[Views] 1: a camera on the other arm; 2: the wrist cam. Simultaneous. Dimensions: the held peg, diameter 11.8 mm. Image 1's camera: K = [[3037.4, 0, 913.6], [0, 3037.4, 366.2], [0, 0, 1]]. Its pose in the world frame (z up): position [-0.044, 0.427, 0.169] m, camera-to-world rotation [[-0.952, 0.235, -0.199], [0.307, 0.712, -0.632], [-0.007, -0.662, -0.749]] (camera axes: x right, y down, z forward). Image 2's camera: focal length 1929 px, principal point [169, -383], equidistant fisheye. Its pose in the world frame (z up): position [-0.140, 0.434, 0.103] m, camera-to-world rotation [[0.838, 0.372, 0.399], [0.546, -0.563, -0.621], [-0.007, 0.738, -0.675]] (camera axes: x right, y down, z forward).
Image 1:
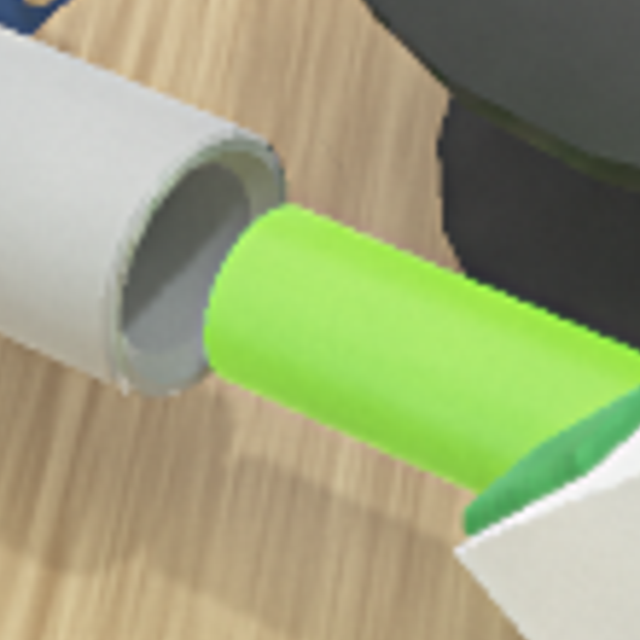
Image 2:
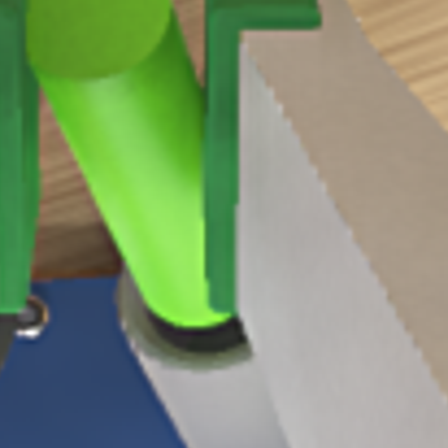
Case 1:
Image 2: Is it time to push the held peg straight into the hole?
Yes. It's lined up and straight, so push it straight in.
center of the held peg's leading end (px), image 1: [265, 294]
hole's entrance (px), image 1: [203, 267]
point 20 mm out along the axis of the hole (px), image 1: [464, 382]
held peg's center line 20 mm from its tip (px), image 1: [530, 411]
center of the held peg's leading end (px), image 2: [198, 269]
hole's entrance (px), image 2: [206, 288]
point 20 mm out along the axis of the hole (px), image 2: [171, 204]
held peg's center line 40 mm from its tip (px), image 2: [117, 72]
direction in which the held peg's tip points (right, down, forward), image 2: [0.17, 0.67, 0.73]
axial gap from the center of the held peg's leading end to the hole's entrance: 4.9 mm
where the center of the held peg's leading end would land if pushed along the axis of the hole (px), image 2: [206, 288]
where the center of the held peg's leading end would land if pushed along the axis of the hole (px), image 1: [203, 267]
